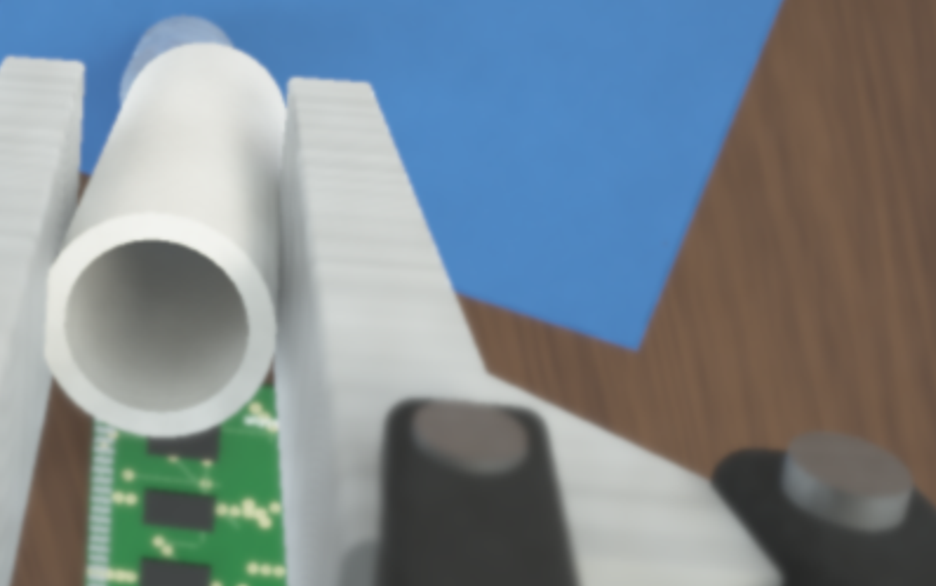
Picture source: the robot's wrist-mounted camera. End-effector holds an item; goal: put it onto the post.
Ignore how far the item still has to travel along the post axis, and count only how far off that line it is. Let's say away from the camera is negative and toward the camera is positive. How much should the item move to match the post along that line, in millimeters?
-1.6 mm
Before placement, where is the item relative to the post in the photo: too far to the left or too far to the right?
It's too far to the right.
